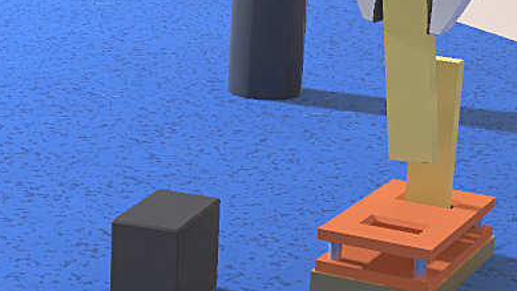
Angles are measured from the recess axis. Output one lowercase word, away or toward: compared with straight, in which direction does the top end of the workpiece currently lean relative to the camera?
away
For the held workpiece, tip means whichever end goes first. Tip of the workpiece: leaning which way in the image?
Right
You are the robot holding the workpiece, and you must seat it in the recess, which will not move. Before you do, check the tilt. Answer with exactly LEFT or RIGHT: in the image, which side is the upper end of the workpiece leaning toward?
LEFT
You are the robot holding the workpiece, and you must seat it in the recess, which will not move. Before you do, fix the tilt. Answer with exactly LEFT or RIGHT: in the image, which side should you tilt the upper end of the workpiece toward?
RIGHT
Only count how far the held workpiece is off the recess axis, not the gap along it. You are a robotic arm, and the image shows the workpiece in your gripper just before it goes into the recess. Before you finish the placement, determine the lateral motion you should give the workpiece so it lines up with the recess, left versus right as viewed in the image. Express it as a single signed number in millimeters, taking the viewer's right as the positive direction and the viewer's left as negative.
-5.0 mm
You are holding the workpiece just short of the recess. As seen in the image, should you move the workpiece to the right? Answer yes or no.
No
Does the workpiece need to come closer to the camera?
No.
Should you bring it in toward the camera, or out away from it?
Out away from it
